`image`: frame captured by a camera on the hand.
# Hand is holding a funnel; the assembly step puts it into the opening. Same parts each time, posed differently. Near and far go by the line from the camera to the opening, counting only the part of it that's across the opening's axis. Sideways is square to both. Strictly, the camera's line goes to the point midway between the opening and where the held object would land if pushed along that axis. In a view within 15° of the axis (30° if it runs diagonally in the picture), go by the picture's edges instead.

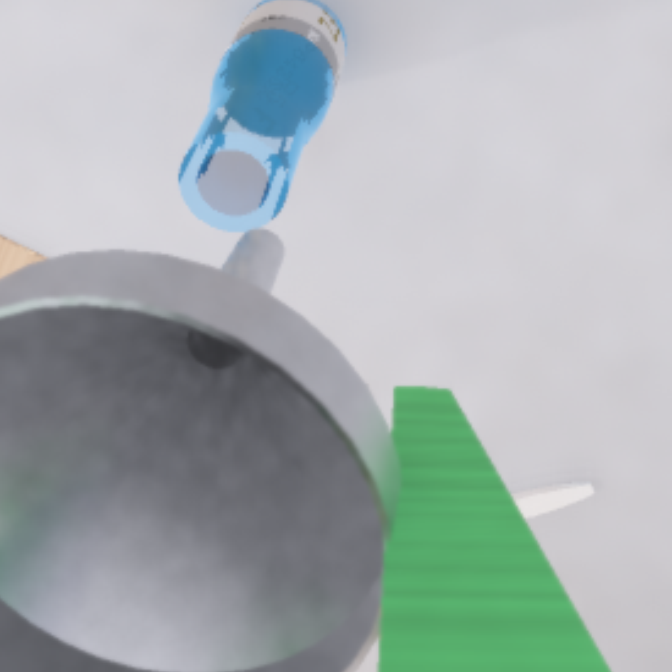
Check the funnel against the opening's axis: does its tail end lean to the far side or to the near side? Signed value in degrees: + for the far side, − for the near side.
-4
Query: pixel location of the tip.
(260, 250)
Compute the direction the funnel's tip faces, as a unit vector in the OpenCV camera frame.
[0.06, -0.56, 0.82]

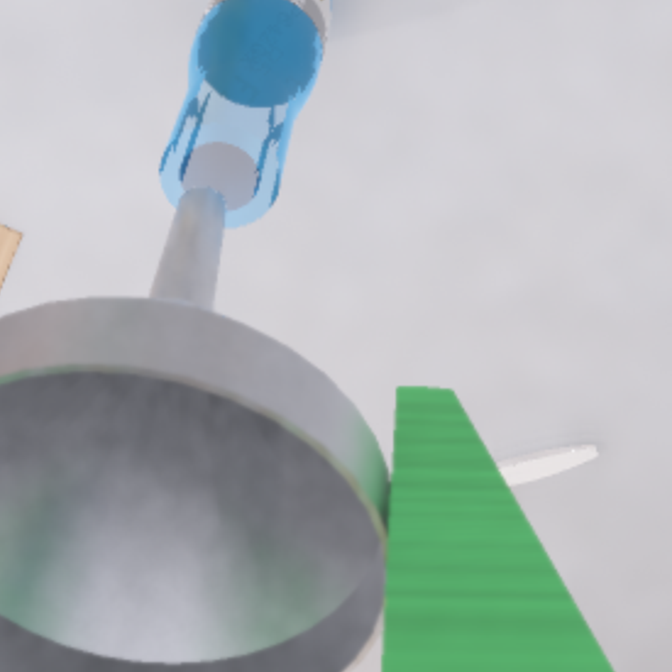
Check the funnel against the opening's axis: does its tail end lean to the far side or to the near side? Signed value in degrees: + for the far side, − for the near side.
-2
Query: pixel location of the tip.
(202, 207)
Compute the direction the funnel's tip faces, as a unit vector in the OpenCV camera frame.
[-0.04, -0.69, 0.73]

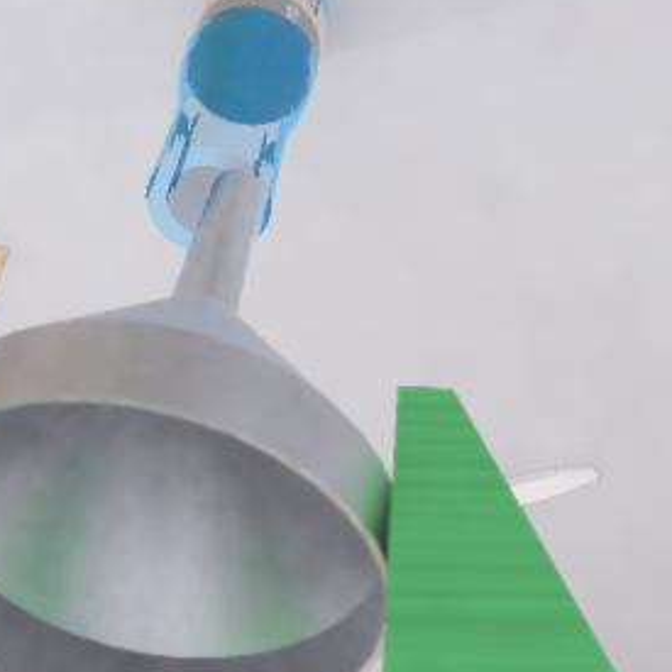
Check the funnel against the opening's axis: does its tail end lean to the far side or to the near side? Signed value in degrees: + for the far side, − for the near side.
3
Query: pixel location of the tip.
(237, 189)
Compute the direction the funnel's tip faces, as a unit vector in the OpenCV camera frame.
[0.03, -0.73, 0.68]

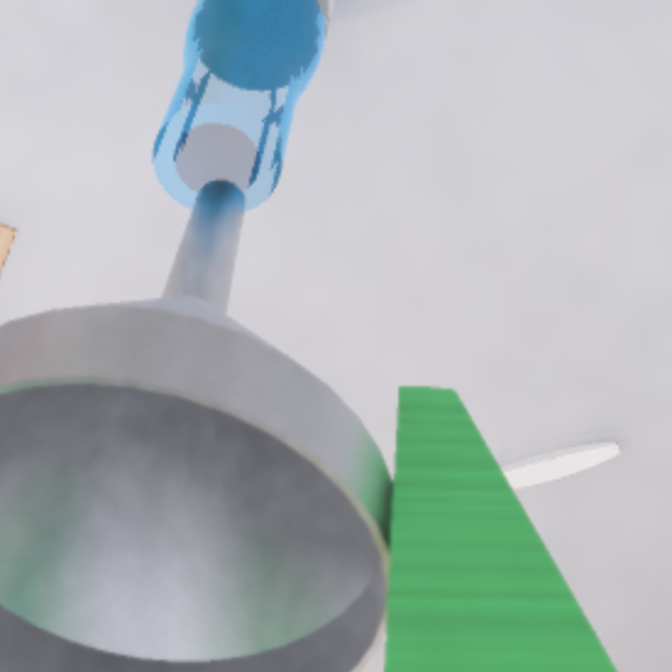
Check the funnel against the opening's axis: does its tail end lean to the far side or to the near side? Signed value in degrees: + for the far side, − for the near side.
0
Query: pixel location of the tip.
(221, 200)
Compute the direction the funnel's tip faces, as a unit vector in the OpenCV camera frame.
[0.00, -0.71, 0.71]

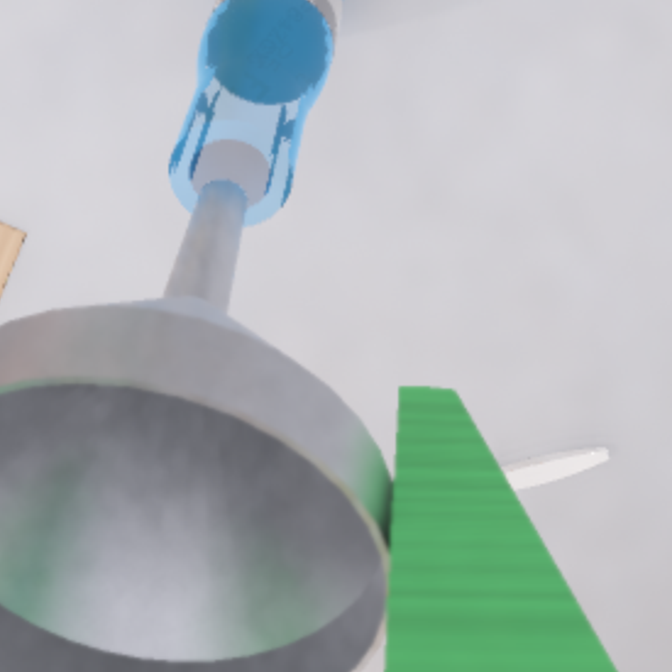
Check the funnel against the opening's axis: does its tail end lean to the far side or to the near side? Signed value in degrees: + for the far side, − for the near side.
0
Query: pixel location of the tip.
(223, 200)
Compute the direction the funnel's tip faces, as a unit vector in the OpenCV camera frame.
[0.00, -0.71, 0.71]

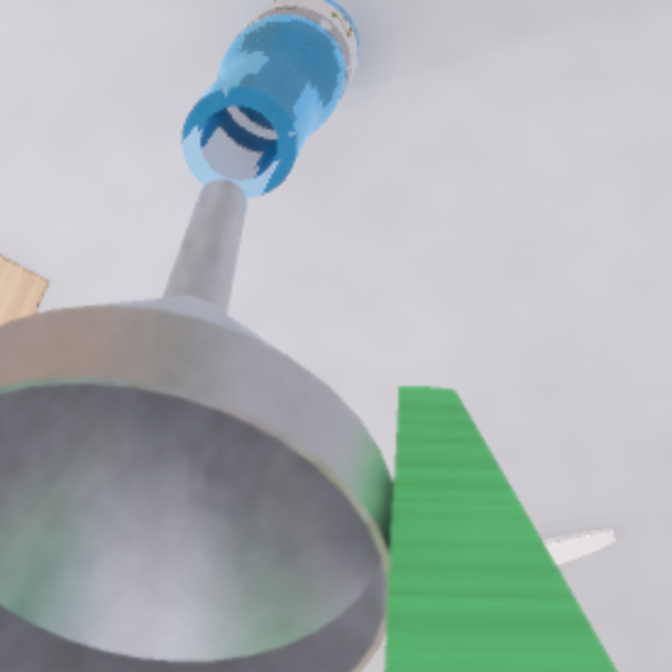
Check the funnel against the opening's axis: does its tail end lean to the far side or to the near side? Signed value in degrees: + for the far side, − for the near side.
9
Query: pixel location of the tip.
(223, 200)
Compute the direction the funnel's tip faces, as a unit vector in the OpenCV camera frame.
[0.00, -0.71, 0.71]

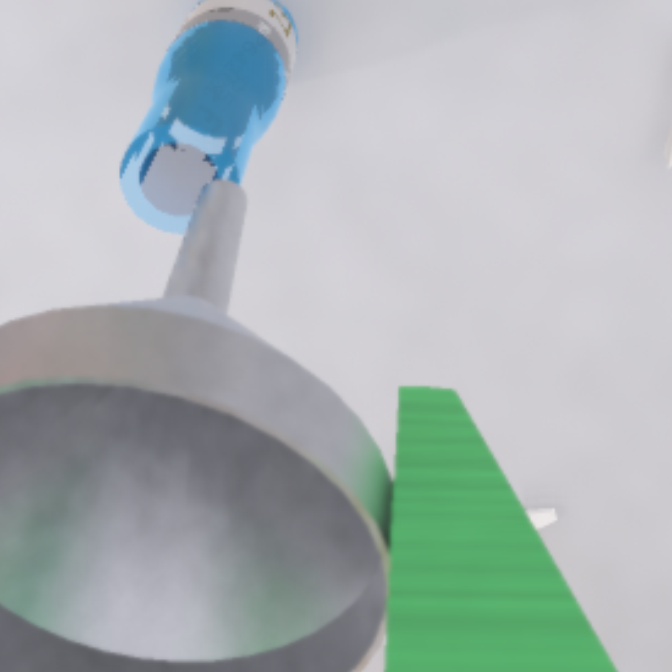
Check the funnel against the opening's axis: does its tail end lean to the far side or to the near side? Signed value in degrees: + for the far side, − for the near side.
6
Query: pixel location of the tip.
(223, 200)
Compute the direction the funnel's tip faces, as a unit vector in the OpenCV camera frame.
[0.00, -0.71, 0.71]

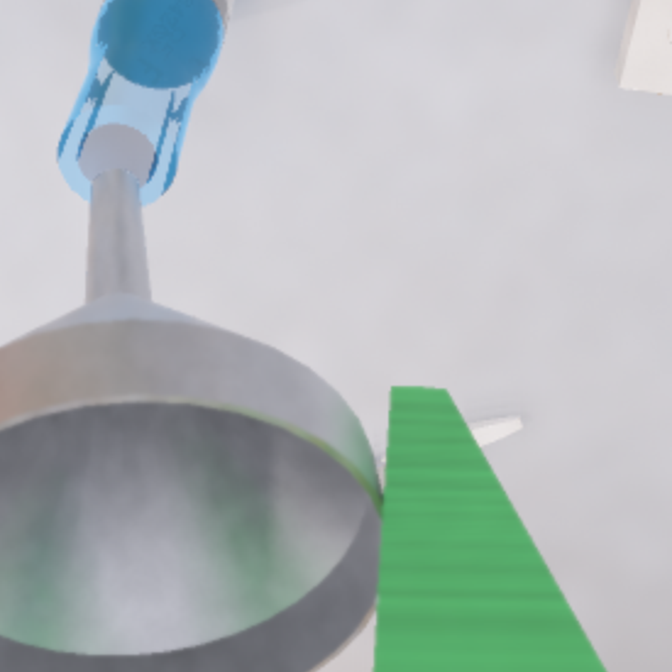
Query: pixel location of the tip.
(115, 189)
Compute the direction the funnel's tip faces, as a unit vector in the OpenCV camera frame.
[-0.22, -0.74, 0.64]
